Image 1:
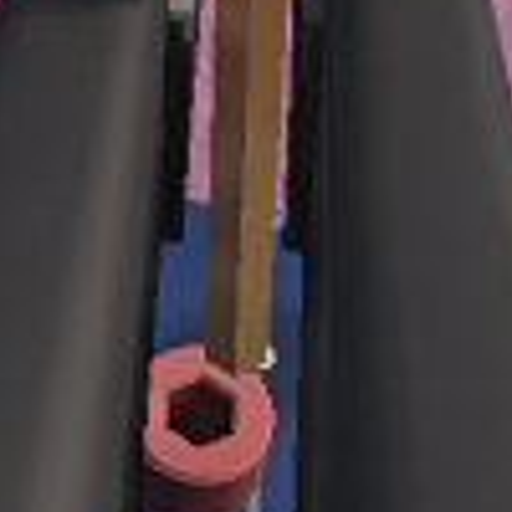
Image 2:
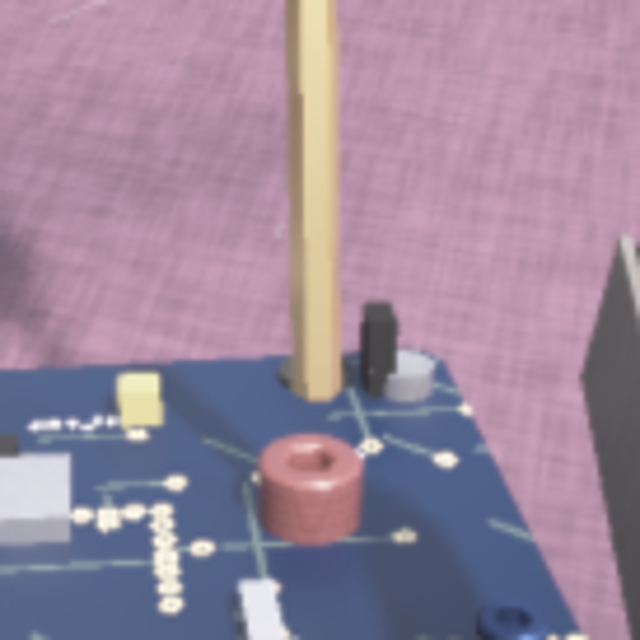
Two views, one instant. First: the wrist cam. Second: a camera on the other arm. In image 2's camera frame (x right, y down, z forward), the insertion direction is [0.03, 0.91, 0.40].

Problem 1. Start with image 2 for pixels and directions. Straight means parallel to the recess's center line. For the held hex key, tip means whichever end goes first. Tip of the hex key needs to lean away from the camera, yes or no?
Yes
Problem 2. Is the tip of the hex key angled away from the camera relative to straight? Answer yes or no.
no
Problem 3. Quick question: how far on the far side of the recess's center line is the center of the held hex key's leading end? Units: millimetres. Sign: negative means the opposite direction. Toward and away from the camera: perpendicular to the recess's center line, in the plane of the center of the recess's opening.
-1.3
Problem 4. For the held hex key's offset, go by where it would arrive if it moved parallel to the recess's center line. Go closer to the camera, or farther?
Farther.
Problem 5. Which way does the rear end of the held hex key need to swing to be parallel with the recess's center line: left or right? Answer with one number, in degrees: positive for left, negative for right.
-1
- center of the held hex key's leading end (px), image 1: (236, 348)
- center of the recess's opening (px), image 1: (199, 410)
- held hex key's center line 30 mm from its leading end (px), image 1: (250, 26)
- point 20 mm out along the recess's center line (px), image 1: (241, 221)
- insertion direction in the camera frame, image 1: [-0.10, 0.72, 0.69]
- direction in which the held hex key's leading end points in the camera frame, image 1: [0.00, 0.72, 0.69]
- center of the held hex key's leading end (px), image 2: (316, 394)
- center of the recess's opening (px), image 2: (310, 457)
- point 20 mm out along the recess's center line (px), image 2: (312, 242)
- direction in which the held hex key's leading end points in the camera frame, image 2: [0.05, 0.95, 0.31]
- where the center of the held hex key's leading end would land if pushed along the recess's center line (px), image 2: (315, 465)
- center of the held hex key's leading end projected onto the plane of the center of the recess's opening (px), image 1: (221, 408)
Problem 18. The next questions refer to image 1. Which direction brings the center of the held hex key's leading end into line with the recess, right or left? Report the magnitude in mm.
left, 1.3 mm
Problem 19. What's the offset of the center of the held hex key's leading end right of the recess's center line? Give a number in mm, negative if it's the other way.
+1.3
